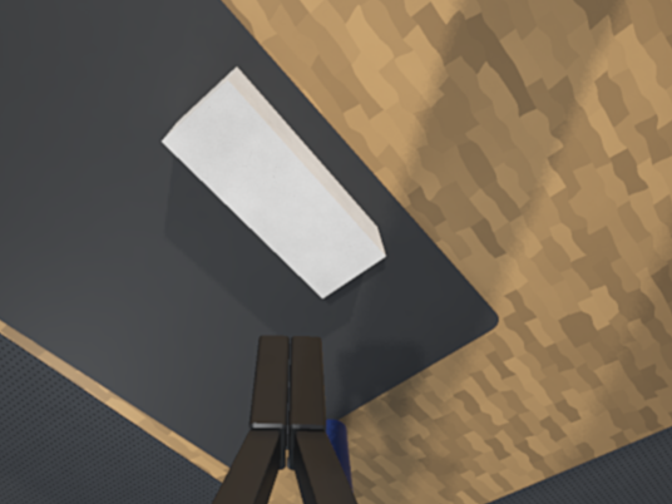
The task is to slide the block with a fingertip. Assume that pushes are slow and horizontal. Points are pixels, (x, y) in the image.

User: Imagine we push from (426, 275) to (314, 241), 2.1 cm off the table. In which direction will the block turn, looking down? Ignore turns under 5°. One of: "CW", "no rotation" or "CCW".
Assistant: CW
